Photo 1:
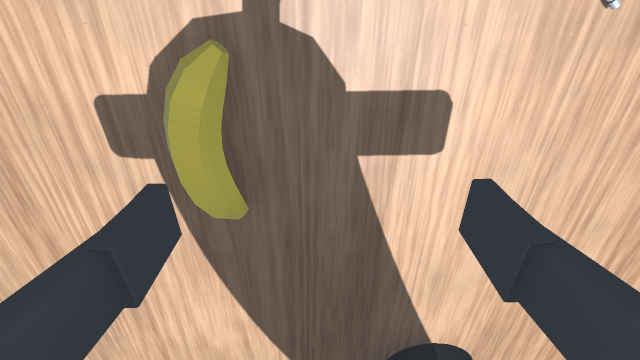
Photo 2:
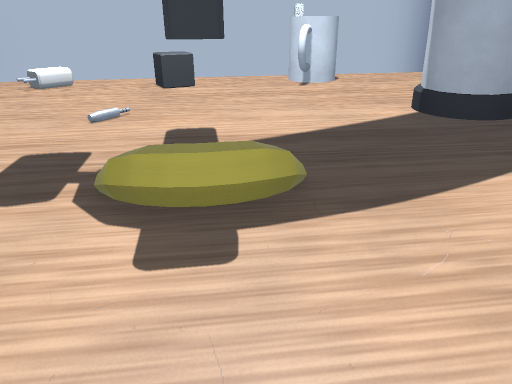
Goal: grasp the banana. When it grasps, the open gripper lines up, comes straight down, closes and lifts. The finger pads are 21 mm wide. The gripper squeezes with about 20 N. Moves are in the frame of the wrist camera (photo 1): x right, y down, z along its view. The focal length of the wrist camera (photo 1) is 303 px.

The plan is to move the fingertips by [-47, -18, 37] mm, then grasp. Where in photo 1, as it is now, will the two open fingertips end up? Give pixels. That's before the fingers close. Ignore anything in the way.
[116, 166] and [334, 163]

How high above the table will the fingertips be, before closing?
28 mm

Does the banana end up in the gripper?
No.

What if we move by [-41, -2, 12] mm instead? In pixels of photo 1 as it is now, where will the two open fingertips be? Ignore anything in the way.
[90, 202] and [352, 198]

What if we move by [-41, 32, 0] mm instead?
[65, 295] and [354, 291]

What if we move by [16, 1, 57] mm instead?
[251, 201] and [444, 198]
